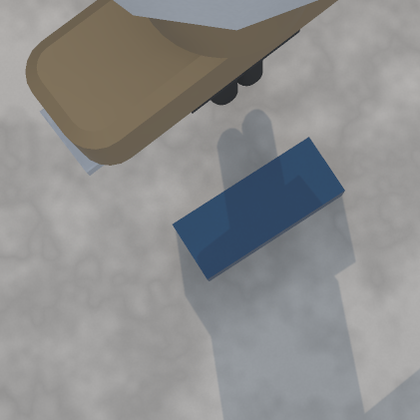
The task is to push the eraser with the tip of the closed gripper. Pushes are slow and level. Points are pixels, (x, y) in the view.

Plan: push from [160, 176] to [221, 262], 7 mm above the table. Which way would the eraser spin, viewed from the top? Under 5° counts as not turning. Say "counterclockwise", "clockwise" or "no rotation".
counterclockwise

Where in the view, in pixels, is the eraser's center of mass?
[258, 209]
